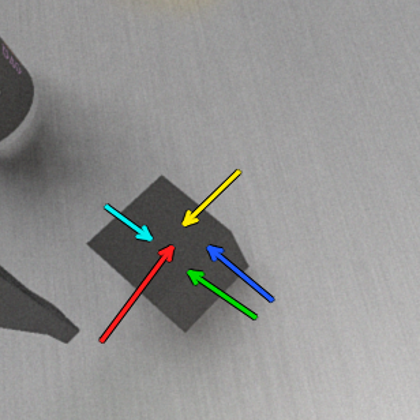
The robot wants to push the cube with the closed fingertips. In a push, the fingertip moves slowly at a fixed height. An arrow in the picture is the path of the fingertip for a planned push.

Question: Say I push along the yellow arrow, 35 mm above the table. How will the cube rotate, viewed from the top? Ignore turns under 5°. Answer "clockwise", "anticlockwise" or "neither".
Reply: neither
